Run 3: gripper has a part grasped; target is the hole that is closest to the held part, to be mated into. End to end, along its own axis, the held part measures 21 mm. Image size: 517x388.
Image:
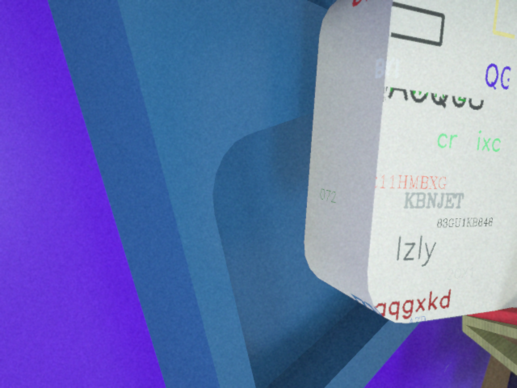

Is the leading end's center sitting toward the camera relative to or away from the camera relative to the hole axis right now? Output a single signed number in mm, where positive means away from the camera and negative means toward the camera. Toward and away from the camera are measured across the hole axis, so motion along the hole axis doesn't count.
8.5
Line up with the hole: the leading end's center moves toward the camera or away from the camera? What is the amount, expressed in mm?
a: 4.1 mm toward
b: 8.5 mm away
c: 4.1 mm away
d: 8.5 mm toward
d
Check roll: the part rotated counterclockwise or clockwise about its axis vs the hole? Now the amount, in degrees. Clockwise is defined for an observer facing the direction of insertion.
clockwise, 18°
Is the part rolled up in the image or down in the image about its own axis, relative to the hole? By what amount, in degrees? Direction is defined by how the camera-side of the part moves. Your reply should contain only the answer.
up, 18°
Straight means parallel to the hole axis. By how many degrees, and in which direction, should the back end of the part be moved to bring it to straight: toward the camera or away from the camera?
20°, away from the camera
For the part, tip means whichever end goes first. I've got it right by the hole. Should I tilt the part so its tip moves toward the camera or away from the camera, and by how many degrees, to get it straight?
Tip toward the camera, 20°
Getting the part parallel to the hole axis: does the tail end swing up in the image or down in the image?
up
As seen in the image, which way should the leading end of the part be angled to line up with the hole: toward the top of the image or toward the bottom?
bottom
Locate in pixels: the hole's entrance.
(335, 245)
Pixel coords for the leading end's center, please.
(425, 149)
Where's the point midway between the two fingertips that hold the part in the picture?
(464, 152)
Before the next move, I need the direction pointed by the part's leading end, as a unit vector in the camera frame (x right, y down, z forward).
[-0.40, -0.12, 0.91]
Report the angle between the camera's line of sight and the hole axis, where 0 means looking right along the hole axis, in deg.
55°
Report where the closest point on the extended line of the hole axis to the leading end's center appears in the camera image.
(398, 257)
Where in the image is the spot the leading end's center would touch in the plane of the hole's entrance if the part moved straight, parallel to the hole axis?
(363, 149)
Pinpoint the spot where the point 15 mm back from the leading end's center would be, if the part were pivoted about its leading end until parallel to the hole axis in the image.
(499, 148)
